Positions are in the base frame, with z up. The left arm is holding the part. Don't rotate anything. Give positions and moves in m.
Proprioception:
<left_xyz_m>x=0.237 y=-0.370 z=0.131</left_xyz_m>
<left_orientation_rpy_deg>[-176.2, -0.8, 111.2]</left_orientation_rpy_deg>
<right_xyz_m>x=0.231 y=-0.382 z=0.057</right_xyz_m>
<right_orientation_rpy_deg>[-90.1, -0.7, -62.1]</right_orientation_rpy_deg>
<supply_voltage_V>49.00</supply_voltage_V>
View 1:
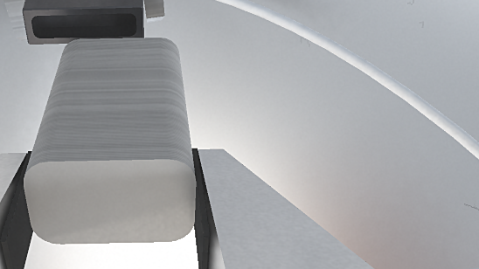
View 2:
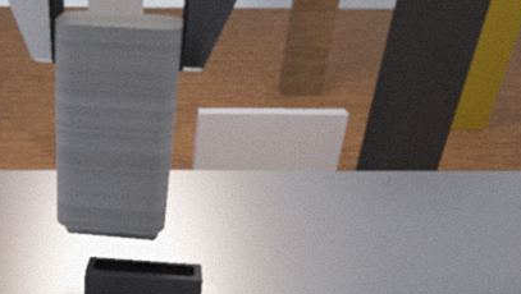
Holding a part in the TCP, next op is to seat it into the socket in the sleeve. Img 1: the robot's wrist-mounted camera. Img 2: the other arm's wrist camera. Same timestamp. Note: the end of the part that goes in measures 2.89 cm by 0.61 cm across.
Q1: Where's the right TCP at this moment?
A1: x=0.231 y=-0.382 z=0.057
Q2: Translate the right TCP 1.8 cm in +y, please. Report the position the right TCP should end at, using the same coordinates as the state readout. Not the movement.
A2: x=0.231 y=-0.364 z=0.057
